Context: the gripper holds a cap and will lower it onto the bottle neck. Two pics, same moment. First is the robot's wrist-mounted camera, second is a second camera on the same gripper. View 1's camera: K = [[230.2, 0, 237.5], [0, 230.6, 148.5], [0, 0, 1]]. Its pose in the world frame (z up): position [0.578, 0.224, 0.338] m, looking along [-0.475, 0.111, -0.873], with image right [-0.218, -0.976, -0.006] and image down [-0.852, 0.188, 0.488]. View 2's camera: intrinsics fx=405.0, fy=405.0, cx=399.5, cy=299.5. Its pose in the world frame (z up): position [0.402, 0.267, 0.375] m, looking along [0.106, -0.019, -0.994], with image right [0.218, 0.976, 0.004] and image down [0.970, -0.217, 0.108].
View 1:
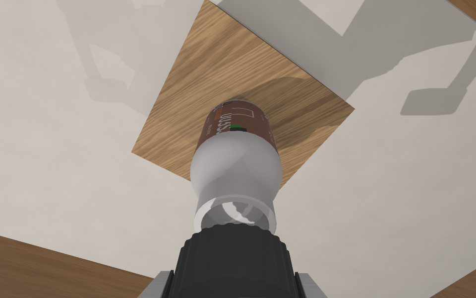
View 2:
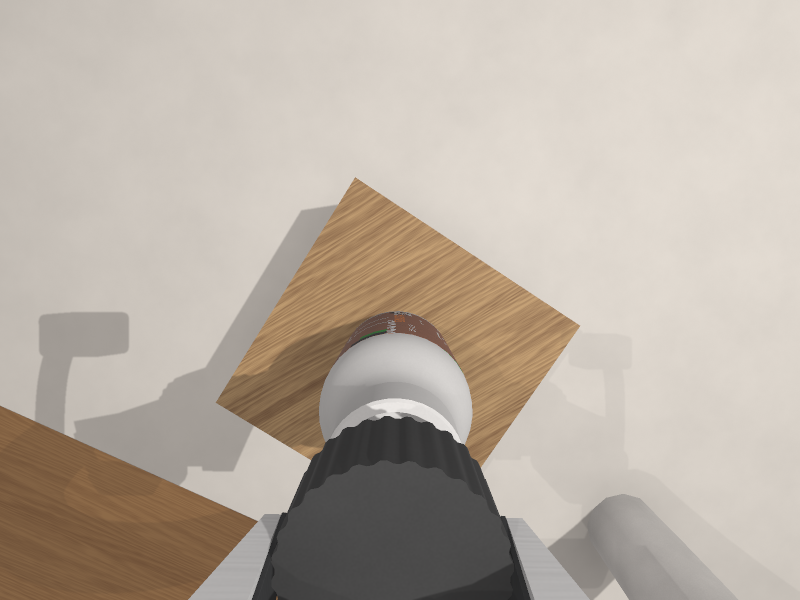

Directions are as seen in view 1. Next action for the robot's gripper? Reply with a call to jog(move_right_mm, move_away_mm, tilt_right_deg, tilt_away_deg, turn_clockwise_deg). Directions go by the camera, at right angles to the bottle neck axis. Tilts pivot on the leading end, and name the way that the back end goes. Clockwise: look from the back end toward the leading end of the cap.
jog(-0.1, 0.0, 0, 0, 0)
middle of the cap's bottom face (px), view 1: [234, 262]
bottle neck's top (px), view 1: [235, 227]
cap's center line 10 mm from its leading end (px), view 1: [234, 281]
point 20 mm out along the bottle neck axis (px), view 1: [234, 258]
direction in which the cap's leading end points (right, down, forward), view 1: [0.00, -0.49, 0.87]
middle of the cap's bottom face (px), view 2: [393, 508]
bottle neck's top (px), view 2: [394, 468]
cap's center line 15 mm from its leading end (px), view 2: [393, 544]
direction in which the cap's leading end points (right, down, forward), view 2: [0.00, -0.11, 0.99]
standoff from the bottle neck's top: 22.3 mm
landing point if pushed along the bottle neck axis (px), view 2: [394, 468]
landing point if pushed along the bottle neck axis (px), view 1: [235, 227]
